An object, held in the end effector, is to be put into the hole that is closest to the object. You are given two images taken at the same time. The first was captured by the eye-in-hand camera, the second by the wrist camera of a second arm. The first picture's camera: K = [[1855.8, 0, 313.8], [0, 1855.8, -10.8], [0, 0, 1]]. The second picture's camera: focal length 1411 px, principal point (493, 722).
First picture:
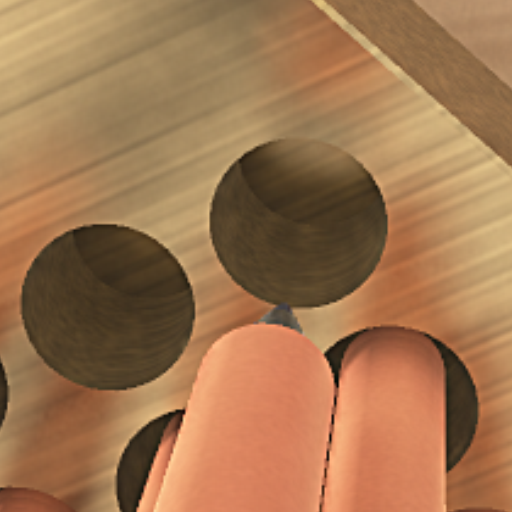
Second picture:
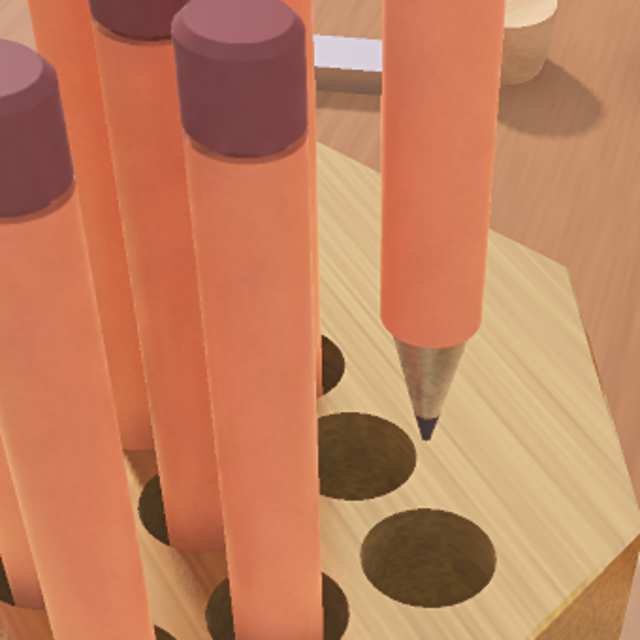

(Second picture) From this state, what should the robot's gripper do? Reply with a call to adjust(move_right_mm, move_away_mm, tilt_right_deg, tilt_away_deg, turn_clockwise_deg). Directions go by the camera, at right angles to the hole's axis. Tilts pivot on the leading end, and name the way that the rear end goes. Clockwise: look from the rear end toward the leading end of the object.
adjust(1.1, 0.4, 0, 0, 0)
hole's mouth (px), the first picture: (298, 223)
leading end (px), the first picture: (283, 308)
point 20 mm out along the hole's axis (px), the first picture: (282, 292)
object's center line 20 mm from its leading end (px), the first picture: (263, 399)
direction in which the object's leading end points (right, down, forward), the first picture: [0.07, -0.20, 0.98]
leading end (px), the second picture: (426, 437)
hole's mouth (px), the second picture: (428, 556)
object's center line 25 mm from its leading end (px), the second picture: (433, 261)
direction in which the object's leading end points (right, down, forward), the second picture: [-0.07, 0.60, 0.79]
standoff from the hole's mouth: 21.2 mm
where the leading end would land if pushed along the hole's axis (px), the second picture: (420, 558)
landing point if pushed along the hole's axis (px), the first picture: (300, 234)
